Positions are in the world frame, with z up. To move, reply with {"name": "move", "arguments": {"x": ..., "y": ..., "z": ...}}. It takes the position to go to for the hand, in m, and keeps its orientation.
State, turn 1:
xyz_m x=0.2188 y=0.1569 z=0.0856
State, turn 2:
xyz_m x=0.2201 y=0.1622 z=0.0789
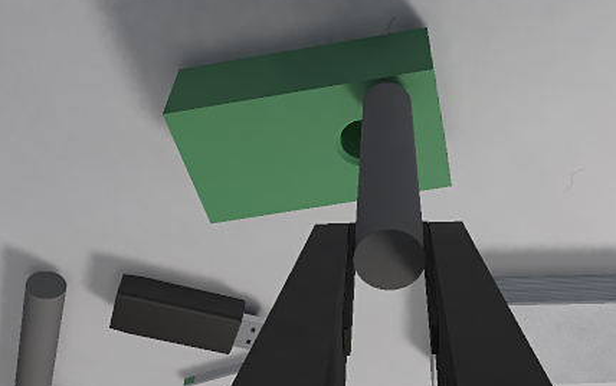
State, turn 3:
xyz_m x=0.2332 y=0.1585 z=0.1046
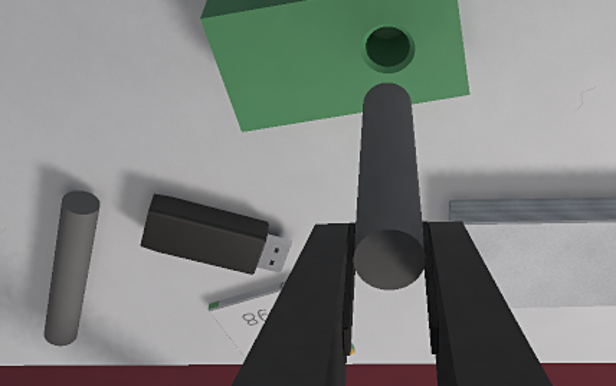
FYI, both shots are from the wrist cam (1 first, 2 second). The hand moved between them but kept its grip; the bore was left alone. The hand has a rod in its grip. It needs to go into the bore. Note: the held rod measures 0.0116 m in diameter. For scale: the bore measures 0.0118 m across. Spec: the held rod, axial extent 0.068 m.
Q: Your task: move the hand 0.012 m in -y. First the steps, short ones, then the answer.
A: Now at x=0.2332 y=0.1585 z=0.1046
Move by x=0.0000 y=-0.0120 z=0.0000
x: 0.2332 + 0.0000 = 0.2332
y: 0.1585 - 0.0120 = 0.1465
z: 0.1046 + 0.0000 = 0.1046
Final answer: {"name": "move", "arguments": {"x": 0.2332, "y": 0.1465, "z": 0.1046}}
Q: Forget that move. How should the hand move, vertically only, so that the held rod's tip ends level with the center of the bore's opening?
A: {"name": "move", "arguments": {"x": 0.2332, "y": 0.1585, "z": 0.0768}}
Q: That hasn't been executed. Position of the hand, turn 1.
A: x=0.2188 y=0.1569 z=0.0856
